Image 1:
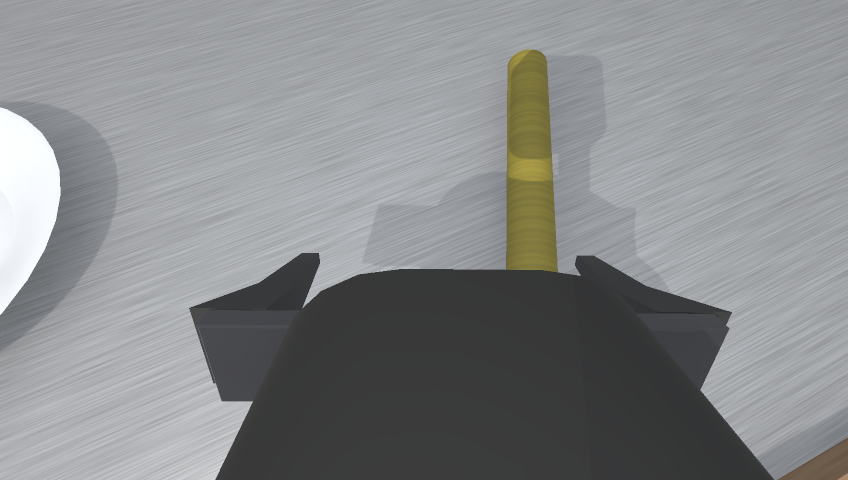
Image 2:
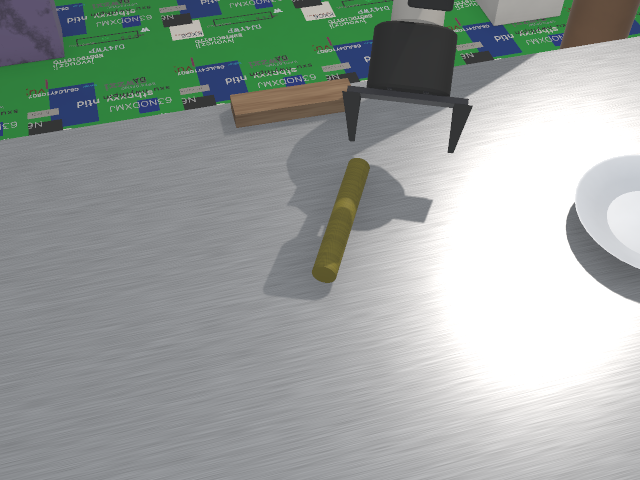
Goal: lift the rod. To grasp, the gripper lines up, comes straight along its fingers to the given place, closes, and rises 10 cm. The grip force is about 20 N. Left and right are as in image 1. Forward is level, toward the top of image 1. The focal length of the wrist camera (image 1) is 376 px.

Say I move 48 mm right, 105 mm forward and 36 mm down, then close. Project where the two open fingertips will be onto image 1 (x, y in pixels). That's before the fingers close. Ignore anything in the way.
(445, 102) and (607, 104)

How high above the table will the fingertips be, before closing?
14 mm

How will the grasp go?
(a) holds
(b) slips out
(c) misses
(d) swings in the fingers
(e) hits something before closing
a
